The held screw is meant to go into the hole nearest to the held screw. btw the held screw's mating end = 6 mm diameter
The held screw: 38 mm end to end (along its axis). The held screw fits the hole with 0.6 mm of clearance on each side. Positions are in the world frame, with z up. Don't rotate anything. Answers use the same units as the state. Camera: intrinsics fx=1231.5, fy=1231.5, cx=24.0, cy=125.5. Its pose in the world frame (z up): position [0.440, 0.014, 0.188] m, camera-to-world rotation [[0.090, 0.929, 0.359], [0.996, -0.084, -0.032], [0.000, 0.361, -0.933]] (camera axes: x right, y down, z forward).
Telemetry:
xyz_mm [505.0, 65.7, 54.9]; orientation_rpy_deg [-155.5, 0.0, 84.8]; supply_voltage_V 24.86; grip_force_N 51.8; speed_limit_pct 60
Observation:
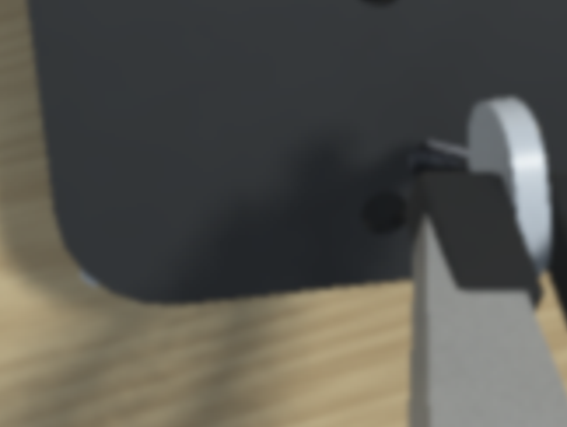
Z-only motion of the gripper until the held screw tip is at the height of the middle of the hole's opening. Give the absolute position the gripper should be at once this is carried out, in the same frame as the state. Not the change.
[505.0, 65.7, 50.7]
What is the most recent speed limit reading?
60%
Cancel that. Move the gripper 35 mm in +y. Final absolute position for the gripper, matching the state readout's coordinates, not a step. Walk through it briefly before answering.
Now at [505.0, 65.7, 54.9]
Move by [0.0, 35.0, 0.0]
x: 505.0 + 0.0 = 505.0
y: 65.7 + 35.0 = 100.7
z: 54.9 + 0.0 = 54.9
=> [505.0, 100.7, 54.9]
